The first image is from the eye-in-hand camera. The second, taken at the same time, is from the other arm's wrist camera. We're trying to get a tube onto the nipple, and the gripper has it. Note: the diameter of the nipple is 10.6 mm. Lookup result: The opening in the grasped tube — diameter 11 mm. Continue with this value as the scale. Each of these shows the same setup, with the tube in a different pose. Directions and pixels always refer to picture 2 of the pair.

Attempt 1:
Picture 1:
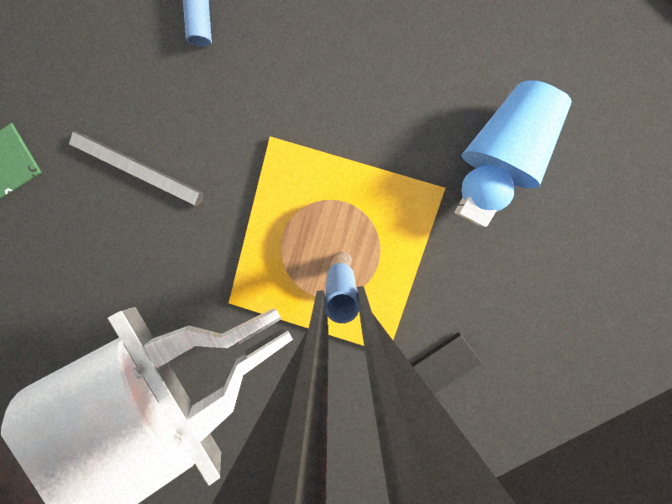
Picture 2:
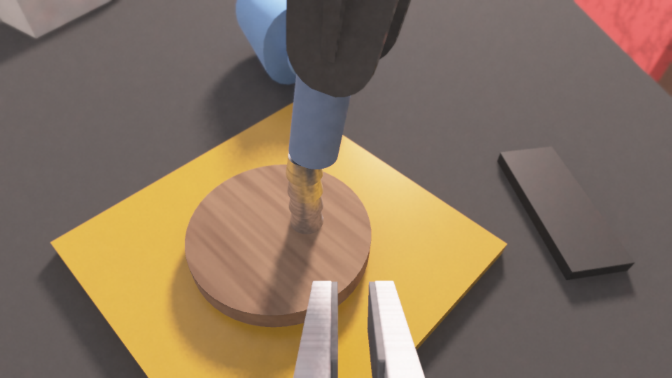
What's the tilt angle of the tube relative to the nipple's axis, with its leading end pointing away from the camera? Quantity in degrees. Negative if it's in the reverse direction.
-1
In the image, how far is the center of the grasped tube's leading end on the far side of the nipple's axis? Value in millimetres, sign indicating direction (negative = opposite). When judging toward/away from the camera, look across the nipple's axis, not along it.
-0.5
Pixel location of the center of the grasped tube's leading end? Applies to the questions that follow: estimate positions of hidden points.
[313, 152]
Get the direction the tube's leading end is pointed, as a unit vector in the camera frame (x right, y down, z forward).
[-0.15, 0.68, 0.72]

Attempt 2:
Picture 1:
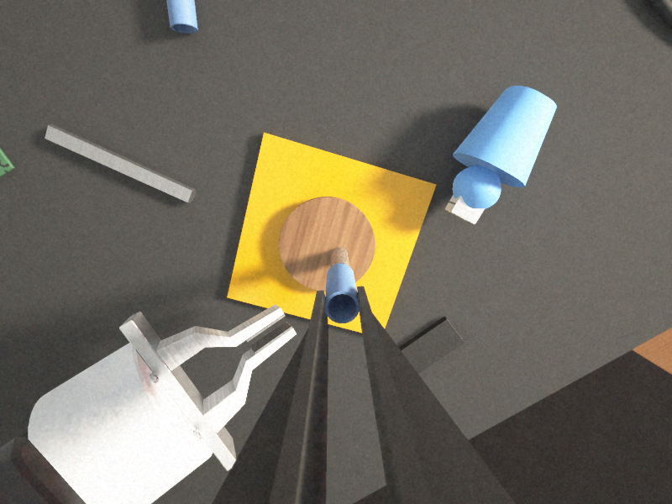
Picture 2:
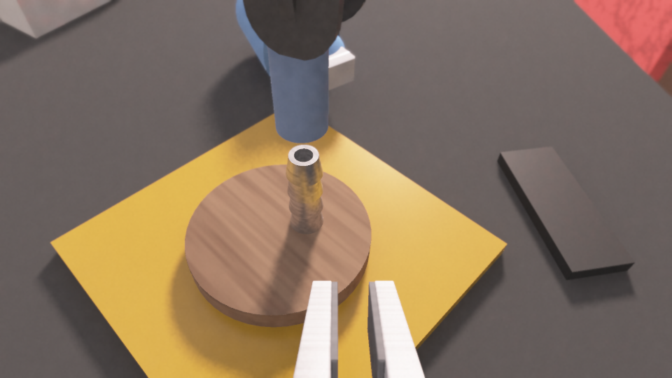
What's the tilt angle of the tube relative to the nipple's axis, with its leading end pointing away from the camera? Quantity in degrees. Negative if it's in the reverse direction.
0
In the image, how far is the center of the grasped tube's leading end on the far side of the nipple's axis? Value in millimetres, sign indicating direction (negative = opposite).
0.0
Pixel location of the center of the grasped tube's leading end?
[302, 126]
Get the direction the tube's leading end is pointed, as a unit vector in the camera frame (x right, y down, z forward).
[-0.02, 0.67, 0.74]

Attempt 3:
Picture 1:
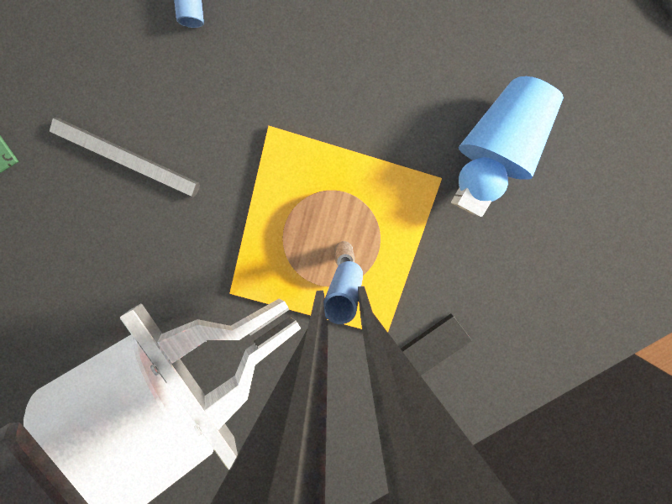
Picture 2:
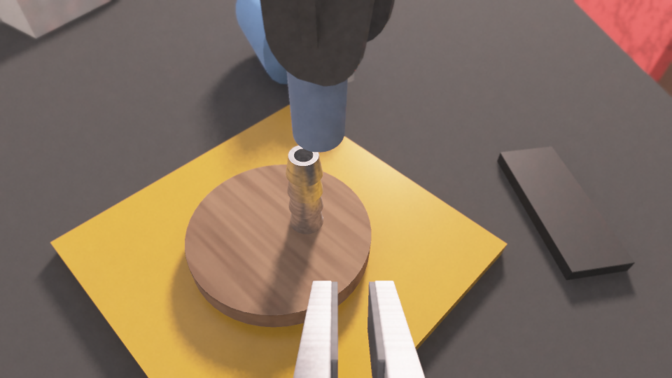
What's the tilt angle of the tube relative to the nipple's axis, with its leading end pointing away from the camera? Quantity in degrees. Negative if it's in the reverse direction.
+9
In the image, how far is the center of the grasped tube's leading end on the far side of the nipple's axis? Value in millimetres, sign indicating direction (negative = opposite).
-0.6
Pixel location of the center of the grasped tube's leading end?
[318, 132]
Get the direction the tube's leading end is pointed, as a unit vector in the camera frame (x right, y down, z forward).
[-0.02, 0.54, 0.84]
